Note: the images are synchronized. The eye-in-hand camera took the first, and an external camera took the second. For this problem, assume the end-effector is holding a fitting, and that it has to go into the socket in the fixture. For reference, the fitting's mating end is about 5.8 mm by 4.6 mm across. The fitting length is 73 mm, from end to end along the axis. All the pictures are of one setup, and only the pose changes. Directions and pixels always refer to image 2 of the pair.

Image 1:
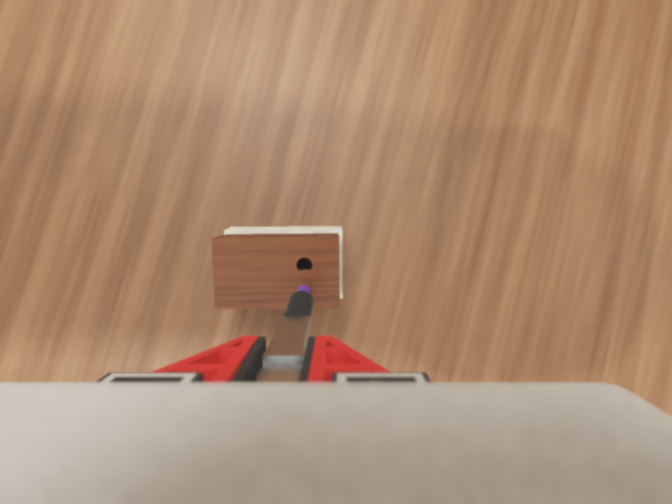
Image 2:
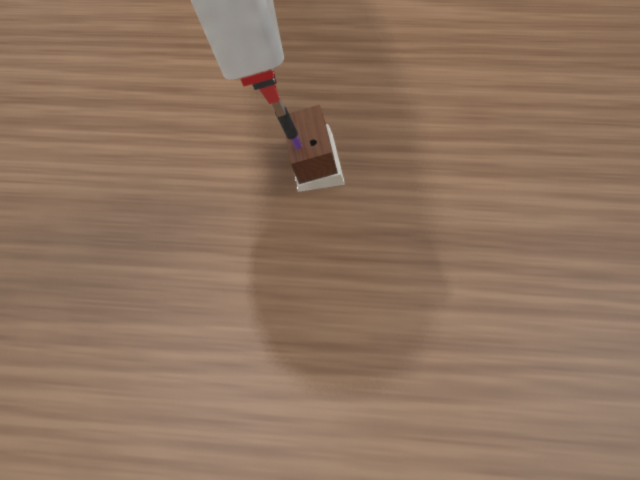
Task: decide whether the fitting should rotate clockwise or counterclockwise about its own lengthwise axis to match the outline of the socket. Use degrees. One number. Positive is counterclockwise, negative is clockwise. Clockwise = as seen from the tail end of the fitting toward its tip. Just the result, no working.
0
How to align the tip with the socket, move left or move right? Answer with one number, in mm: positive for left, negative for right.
-10
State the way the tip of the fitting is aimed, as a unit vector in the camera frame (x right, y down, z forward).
[0.29, 0.56, 0.78]

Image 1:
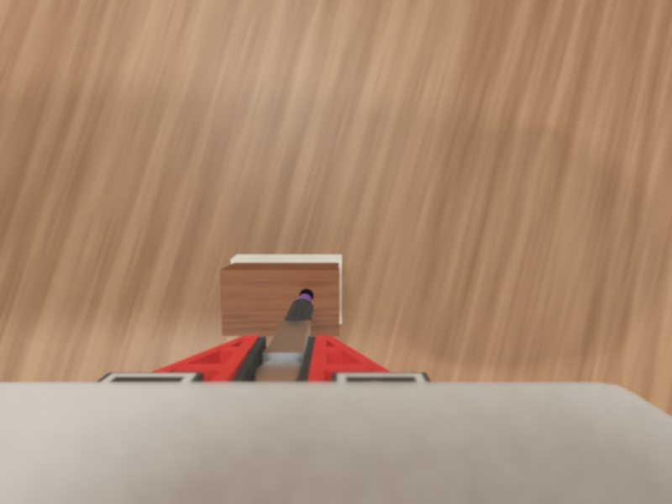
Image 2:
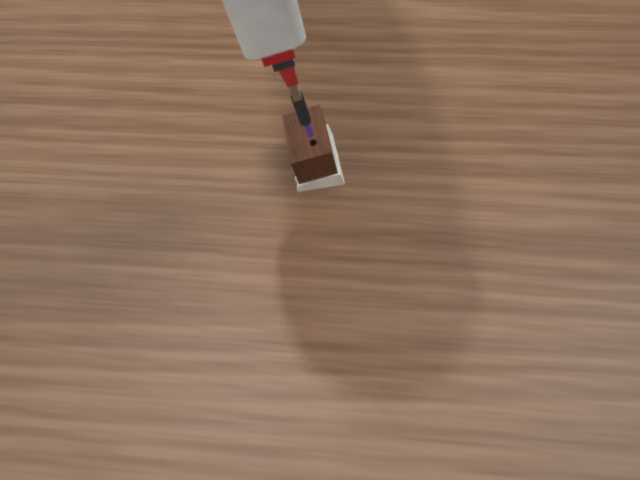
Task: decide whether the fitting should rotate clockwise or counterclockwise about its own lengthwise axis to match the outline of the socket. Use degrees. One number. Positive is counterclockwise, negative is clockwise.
0
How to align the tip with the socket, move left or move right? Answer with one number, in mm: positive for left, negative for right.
0
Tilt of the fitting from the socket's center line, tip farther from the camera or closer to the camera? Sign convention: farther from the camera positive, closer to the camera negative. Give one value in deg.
0
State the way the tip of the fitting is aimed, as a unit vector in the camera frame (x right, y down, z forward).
[0.23, 0.58, 0.78]

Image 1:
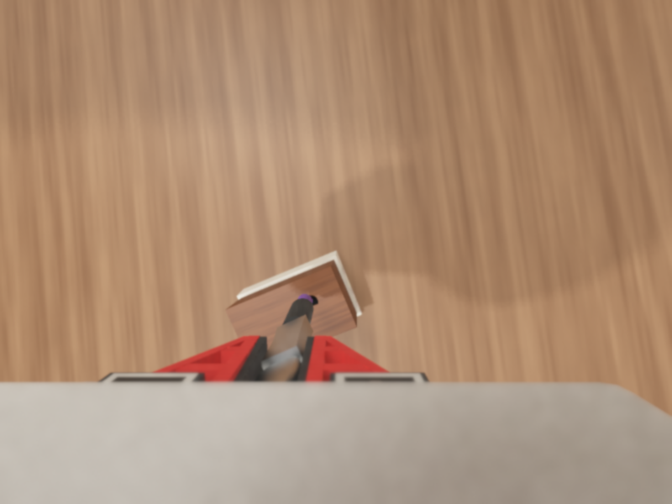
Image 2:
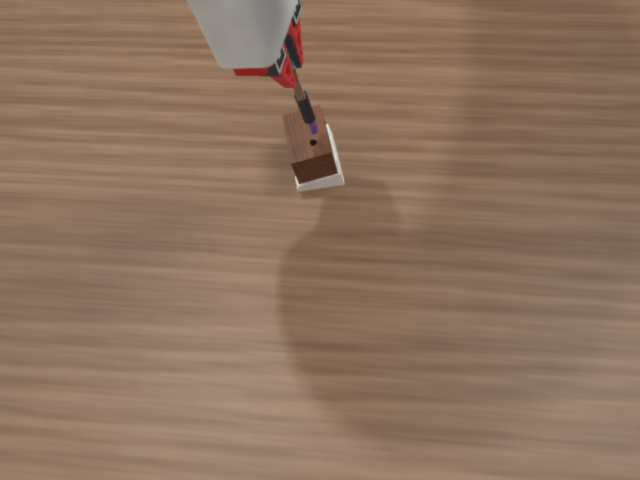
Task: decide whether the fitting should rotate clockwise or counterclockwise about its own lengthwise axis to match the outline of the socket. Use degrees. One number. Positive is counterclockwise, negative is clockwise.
-1
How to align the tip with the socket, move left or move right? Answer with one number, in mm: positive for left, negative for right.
3
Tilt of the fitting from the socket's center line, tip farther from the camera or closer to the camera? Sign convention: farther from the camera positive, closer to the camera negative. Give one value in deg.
3
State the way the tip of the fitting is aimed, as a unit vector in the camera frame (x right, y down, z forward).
[0.24, 0.53, 0.81]

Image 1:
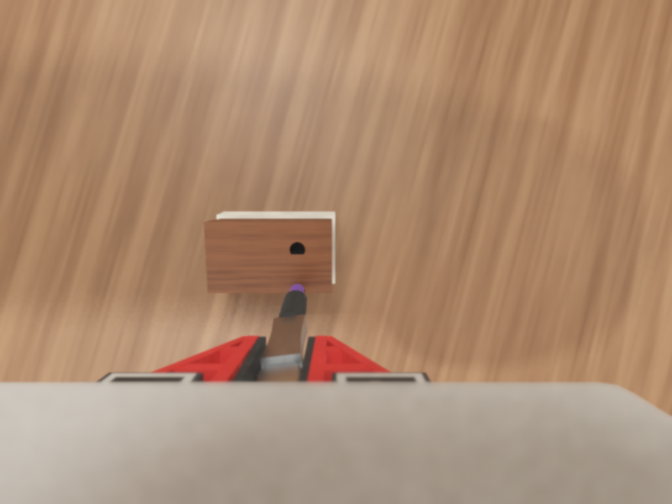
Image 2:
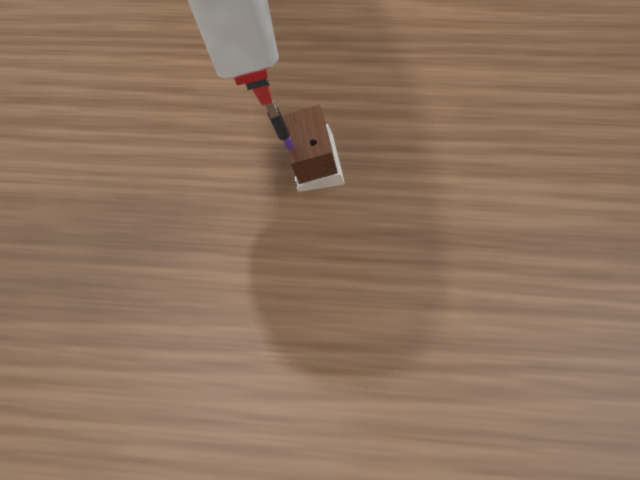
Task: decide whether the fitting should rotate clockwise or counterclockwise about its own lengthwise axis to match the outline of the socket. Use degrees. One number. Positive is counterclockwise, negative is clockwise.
-6
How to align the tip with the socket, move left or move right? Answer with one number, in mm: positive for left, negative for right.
-16
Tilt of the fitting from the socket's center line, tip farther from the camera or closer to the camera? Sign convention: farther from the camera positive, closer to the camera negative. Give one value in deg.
1
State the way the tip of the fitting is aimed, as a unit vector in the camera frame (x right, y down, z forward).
[0.27, 0.55, 0.79]

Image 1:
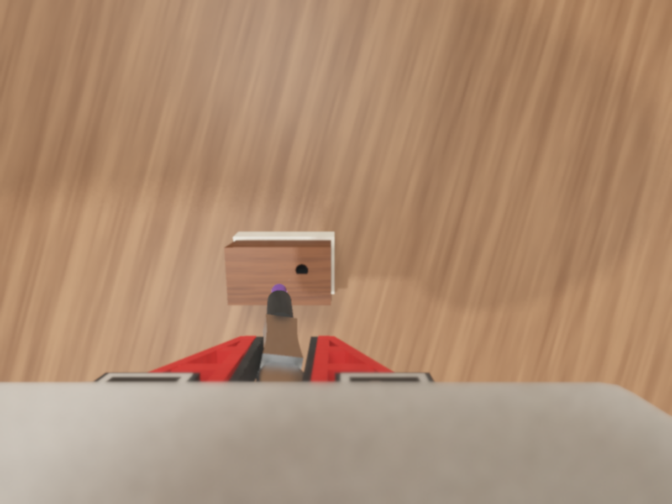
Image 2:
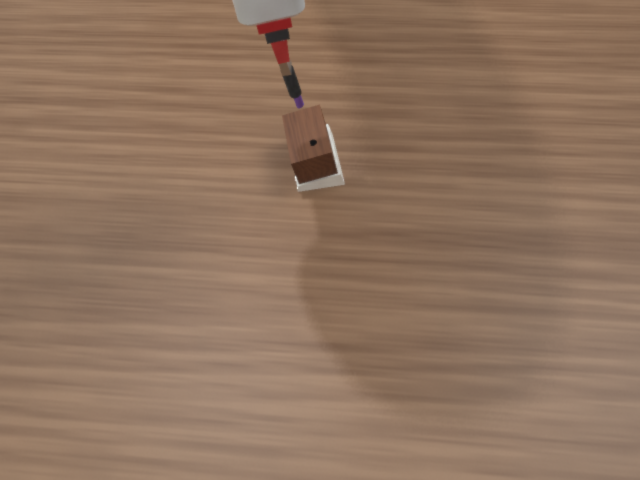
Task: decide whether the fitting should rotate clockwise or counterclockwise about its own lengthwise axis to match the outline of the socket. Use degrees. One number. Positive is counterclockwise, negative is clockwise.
12
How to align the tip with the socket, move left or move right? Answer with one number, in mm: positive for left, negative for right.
0
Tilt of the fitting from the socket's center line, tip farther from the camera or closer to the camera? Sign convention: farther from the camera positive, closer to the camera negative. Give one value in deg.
9
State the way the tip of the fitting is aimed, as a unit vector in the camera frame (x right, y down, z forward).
[0.20, 0.45, 0.87]

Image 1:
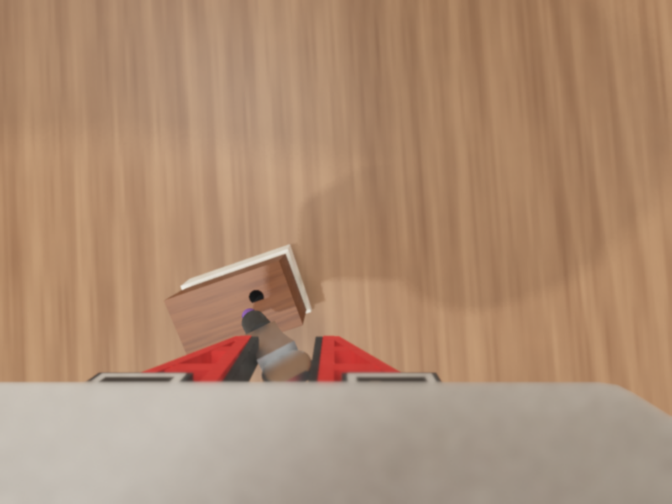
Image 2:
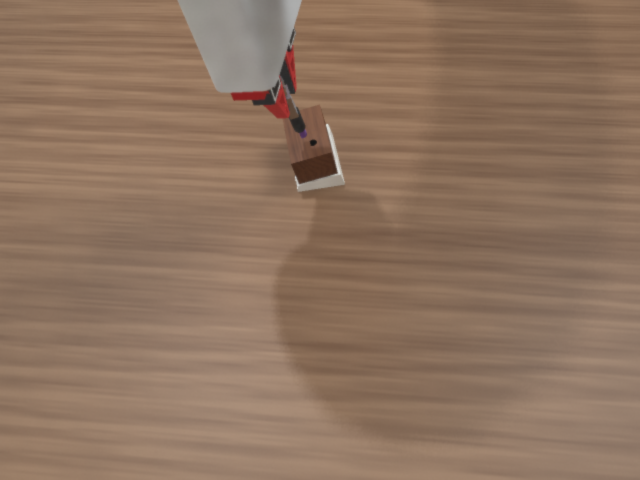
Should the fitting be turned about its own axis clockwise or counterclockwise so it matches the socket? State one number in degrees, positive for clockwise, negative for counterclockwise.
2
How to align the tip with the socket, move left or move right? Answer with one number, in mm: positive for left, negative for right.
-4
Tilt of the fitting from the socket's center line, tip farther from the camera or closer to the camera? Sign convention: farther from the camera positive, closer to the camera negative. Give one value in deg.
21
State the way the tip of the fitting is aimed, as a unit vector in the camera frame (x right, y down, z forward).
[0.16, 0.26, 0.95]
